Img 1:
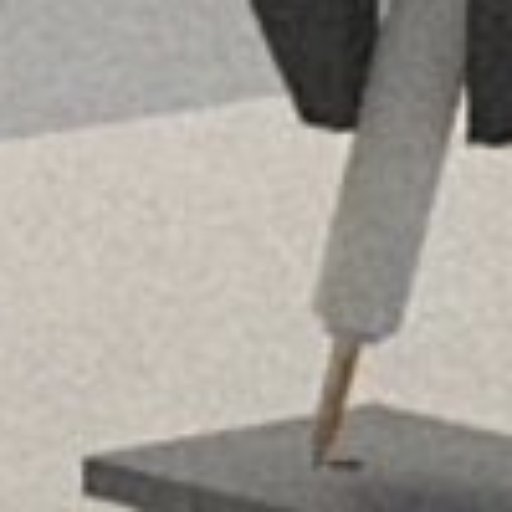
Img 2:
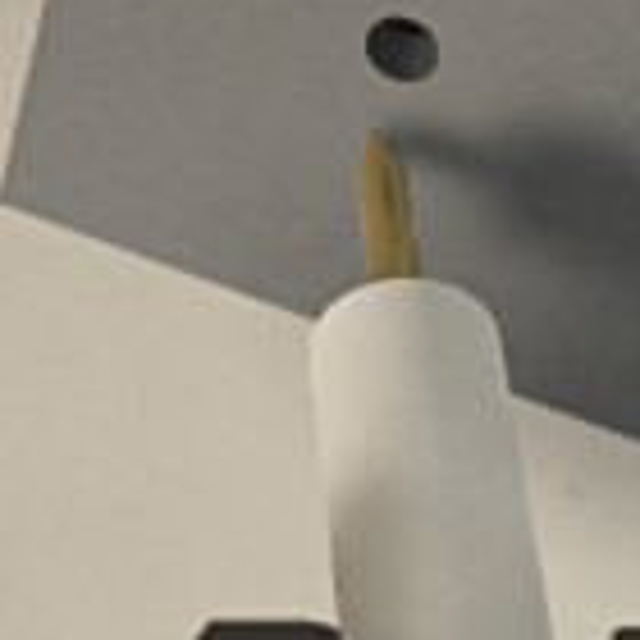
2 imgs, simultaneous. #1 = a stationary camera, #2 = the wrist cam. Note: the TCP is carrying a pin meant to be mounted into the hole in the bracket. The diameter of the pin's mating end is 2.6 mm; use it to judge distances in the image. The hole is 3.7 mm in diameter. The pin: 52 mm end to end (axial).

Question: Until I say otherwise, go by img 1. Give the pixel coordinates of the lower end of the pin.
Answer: (314, 469)

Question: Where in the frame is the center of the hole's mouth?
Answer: (346, 464)

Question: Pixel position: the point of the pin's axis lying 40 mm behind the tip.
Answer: (417, 77)

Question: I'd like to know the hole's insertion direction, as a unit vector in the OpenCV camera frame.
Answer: [-0.04, 1.00, 0.07]

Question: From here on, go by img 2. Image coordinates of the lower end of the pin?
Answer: (374, 131)

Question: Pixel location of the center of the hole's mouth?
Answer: (402, 50)

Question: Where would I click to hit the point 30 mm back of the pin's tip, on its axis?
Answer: (439, 588)

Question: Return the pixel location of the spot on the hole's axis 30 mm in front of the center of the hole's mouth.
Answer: (318, 503)

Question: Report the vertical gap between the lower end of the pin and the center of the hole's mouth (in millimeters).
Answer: 0.2 mm

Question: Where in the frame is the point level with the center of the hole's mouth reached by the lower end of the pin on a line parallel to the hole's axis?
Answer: (375, 129)

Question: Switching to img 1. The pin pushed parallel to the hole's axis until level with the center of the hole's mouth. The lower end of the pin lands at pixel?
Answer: (314, 471)

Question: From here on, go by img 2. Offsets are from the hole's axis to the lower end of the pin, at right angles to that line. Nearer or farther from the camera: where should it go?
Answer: nearer

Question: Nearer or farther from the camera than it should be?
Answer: farther

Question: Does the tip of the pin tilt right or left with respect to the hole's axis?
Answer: left
